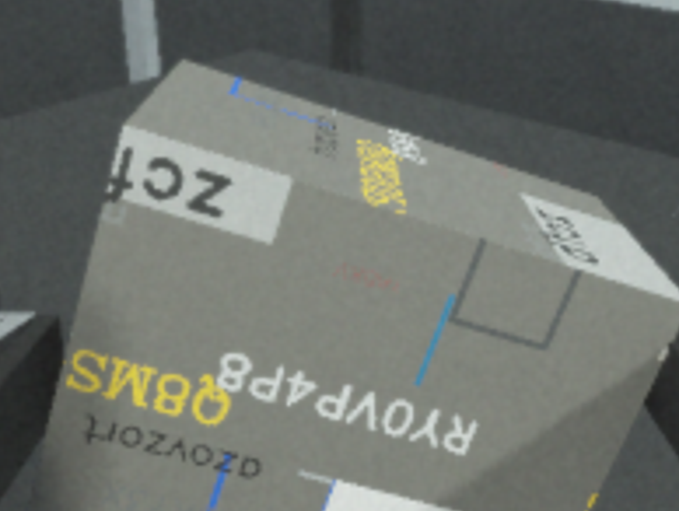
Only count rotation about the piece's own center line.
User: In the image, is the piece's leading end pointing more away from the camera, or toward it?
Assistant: Away
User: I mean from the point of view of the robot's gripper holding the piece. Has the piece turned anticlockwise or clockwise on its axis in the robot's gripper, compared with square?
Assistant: Clockwise
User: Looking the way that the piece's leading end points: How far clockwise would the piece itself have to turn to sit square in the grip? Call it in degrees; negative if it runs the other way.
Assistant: -18
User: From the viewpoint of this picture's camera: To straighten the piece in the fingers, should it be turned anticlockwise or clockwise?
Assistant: Anticlockwise
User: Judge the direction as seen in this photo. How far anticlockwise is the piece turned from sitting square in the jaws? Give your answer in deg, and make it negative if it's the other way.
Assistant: -18
